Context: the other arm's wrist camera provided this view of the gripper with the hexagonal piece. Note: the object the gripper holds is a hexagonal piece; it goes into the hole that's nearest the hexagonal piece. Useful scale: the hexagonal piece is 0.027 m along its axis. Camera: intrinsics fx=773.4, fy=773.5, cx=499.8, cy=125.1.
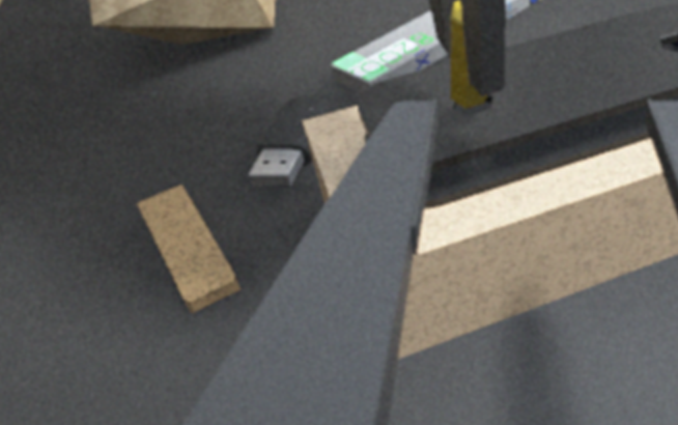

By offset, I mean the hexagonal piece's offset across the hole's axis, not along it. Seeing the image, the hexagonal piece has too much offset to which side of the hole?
The left
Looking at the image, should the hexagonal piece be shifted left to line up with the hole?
No
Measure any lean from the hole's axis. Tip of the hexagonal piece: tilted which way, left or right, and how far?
6° to the left
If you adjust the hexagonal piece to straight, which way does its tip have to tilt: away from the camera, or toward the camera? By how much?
Toward the camera, 21 degrees
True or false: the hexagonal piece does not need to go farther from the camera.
False
